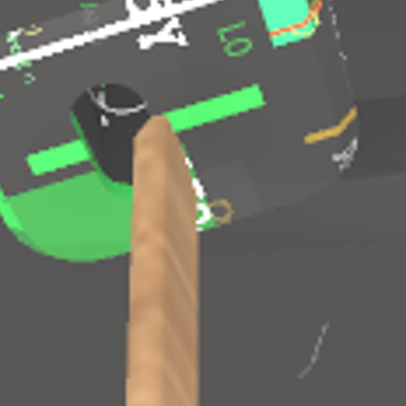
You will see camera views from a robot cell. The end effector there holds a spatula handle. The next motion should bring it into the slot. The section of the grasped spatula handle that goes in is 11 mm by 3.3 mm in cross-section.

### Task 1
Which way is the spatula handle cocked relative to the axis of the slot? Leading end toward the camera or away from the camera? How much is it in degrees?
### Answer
1° toward
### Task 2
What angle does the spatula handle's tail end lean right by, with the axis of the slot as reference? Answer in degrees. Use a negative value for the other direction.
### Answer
-6
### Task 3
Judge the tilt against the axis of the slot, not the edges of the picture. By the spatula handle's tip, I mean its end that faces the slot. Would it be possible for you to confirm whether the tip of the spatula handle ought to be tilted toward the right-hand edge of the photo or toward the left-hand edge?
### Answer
It ought to be tilted toward the left-hand edge.
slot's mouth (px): (122, 143)
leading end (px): (167, 140)
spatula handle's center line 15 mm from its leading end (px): (165, 261)
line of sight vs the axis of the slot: 42°
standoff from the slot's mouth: 1.4 mm
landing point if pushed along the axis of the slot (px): (165, 130)
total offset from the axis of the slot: 4.3 mm
